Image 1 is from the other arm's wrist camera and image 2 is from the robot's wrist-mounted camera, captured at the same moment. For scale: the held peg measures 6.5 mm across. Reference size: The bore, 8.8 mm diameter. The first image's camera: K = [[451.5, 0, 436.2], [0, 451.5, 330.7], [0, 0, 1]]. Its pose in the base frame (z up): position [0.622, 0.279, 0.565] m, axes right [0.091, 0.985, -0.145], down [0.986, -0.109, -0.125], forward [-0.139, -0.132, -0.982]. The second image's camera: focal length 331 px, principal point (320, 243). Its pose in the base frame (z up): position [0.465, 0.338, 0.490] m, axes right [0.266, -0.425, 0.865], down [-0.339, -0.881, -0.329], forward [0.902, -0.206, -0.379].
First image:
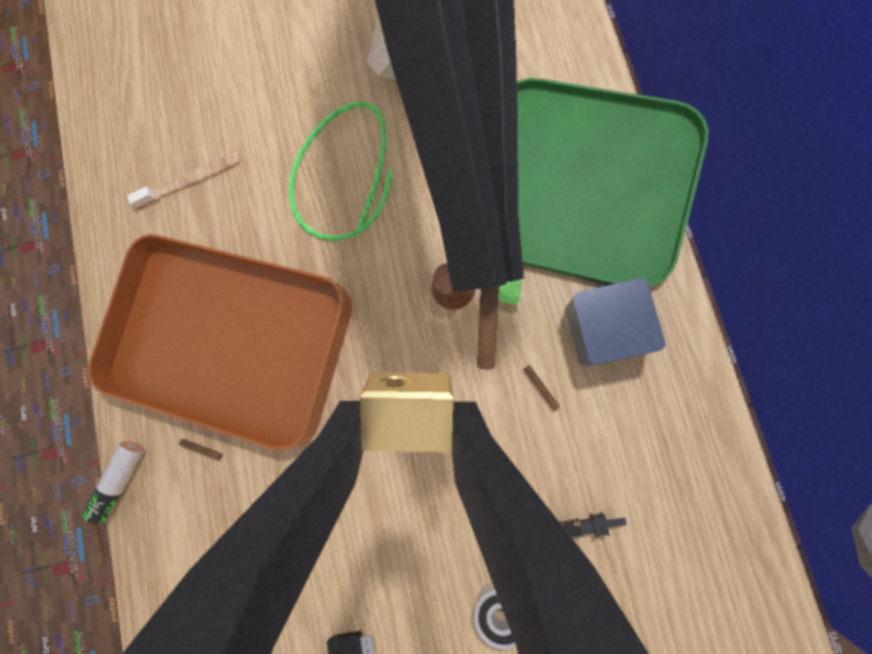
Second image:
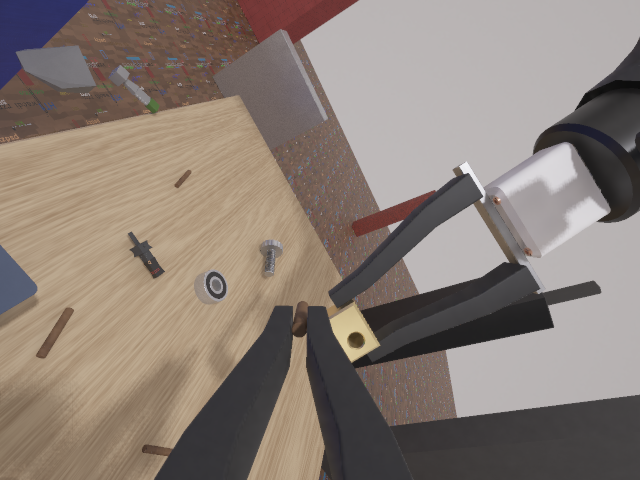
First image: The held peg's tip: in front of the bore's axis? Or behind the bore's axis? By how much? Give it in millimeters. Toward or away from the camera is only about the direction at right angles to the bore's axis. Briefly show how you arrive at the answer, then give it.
The first image: leading end at (485, 367), bore at (394, 381)
The second image: leading end at (302, 306), bore at (356, 340)
Let g be the gap along the axis, d the offset away from the first image's camera, and s the offset to the right in the first image
s ≈ 31.1 mm
In the first image it looks 4.6 mm out along the axis: 0.93 g + 0.37 d - 0.04 s = 4.6
In the second image it looks -21.0 mm across the axis (right is positive): -0.98 d - 0.18 s = -21.0
Solving: g = 0.0 mm, d = 15.7 mm
Answer: behind, 15.7 mm
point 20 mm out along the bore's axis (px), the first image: (394, 322)
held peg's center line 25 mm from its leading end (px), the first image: (489, 298)
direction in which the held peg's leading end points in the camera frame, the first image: [-0.02, 0.96, 0.26]
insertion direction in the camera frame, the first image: [-0.02, 0.96, 0.26]
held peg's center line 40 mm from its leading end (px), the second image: (299, 329)
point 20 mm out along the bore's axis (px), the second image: (361, 354)
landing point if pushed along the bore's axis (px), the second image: (302, 306)
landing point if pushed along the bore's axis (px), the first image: (485, 367)
